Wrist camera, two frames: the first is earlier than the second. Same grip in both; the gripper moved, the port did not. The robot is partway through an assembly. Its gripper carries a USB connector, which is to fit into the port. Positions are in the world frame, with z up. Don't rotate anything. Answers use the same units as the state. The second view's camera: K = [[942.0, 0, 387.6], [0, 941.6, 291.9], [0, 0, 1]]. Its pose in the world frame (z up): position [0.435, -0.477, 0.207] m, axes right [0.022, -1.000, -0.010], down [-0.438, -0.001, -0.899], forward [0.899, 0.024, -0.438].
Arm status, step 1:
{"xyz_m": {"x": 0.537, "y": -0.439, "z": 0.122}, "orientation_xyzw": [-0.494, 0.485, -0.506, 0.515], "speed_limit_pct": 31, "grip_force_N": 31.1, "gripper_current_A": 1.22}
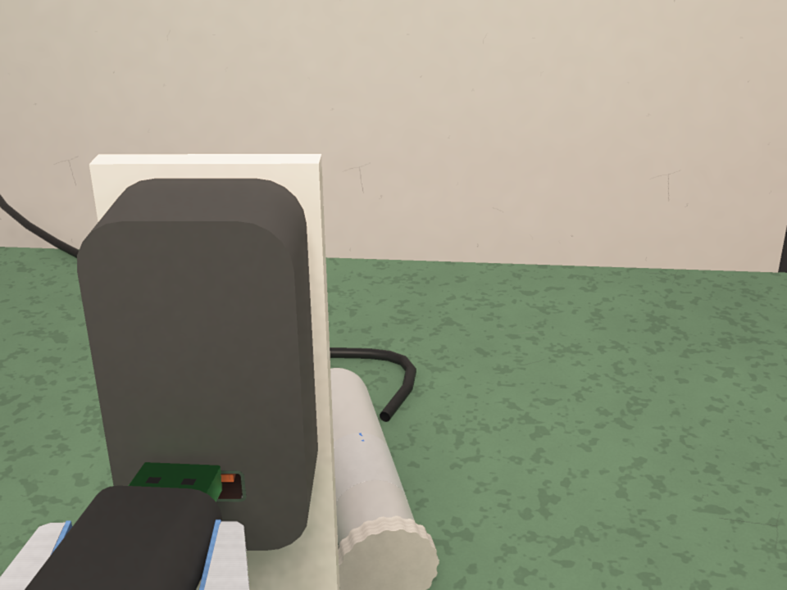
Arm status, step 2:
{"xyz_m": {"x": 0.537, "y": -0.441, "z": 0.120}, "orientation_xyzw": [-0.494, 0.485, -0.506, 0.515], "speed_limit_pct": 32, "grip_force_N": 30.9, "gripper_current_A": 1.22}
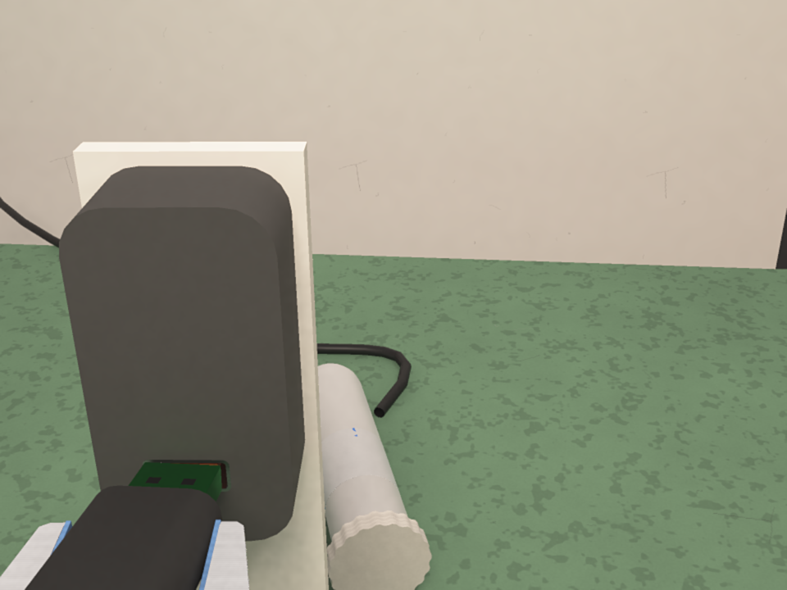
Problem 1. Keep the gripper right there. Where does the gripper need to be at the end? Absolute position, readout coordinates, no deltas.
{"x": 0.537, "y": -0.441, "z": 0.120}
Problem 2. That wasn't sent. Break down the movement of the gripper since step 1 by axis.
{"x": 0.000, "y": -0.002, "z": -0.002}
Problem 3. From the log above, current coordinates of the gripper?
{"x": 0.537, "y": -0.441, "z": 0.120}
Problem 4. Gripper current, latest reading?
1.22 A
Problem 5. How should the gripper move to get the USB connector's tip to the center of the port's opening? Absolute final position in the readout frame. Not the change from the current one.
{"x": 0.539, "y": -0.441, "z": 0.119}
